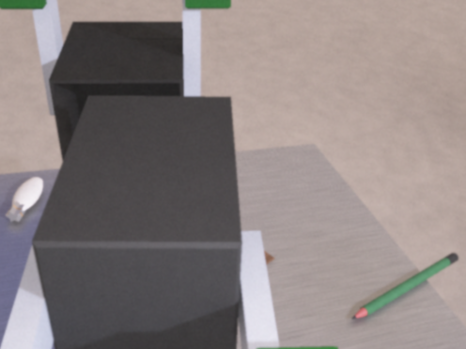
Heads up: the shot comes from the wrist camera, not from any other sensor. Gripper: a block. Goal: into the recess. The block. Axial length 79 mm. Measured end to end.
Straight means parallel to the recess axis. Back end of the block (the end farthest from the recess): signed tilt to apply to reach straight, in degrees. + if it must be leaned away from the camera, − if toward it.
1.8°
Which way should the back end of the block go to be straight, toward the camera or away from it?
Away from the camera, by 1.8°.
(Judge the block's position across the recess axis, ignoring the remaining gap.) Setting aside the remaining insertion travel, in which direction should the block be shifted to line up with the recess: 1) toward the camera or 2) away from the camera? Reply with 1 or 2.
2
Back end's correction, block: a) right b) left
a
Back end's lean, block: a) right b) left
b
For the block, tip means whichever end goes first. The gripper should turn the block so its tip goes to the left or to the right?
So the tip goes to the left.
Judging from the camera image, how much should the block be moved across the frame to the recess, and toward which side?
15 mm toward the left
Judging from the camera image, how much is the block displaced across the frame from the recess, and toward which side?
15 mm toward the right
